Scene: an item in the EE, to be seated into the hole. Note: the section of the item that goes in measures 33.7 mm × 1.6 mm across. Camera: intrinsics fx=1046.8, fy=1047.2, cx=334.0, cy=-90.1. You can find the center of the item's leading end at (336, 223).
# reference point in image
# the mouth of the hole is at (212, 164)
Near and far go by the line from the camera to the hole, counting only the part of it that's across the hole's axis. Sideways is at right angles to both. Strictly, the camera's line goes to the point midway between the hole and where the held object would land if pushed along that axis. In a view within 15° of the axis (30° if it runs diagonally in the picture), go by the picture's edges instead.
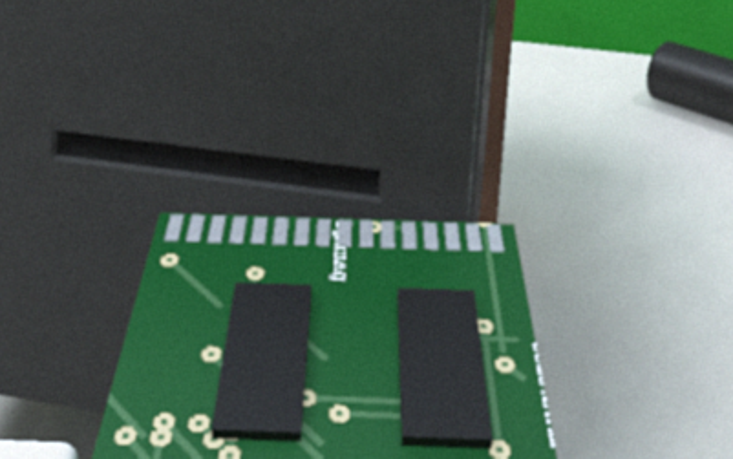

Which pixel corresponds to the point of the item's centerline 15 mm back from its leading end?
(330, 346)
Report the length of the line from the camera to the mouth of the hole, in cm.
11.3 cm
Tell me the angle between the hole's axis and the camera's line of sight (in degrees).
32.5
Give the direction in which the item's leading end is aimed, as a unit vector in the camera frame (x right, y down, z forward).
[0.03, -0.40, 0.92]
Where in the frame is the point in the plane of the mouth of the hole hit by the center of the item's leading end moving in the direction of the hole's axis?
(348, 188)
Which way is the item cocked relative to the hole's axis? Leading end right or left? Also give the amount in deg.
11.9° left
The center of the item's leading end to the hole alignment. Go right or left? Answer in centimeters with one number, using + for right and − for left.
-1.37
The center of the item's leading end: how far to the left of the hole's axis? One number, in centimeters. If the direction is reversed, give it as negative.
-1.37
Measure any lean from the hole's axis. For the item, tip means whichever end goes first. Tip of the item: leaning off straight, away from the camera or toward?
Toward
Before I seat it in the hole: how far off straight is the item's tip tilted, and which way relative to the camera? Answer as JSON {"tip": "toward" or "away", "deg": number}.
{"tip": "toward", "deg": 5.3}
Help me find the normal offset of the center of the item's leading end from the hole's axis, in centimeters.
1.45
